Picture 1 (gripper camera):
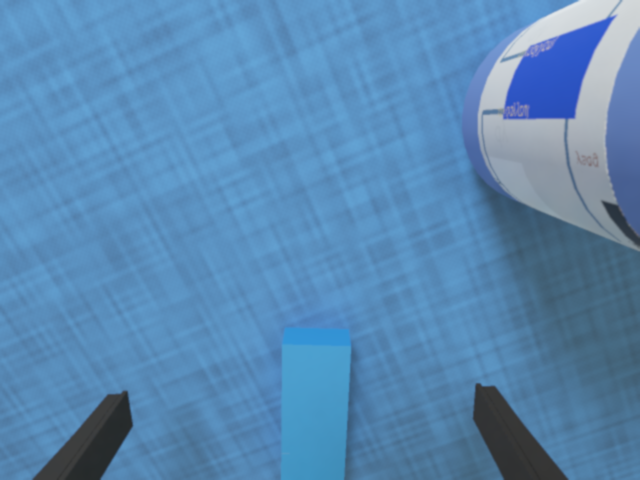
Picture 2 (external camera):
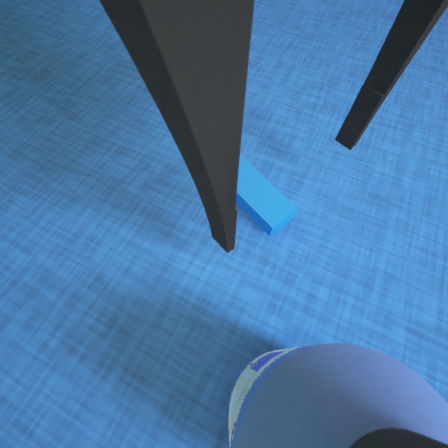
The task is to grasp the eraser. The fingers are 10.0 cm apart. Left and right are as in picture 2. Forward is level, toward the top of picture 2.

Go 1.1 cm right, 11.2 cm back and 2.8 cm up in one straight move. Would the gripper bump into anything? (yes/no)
yes
